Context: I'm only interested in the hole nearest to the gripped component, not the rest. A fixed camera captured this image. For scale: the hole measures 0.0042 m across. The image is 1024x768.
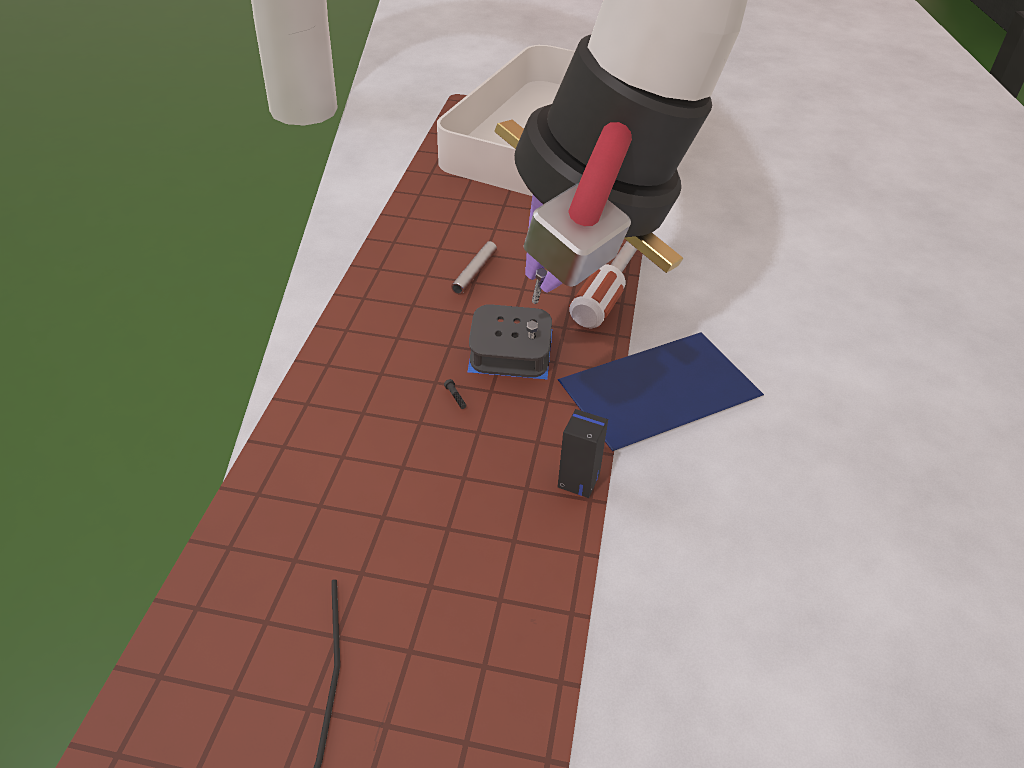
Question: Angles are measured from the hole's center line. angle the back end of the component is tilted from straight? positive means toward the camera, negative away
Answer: +5°

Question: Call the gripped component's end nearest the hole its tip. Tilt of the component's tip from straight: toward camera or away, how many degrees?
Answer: Away, 5°

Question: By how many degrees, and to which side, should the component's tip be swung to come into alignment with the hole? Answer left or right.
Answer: 7 degrees, right
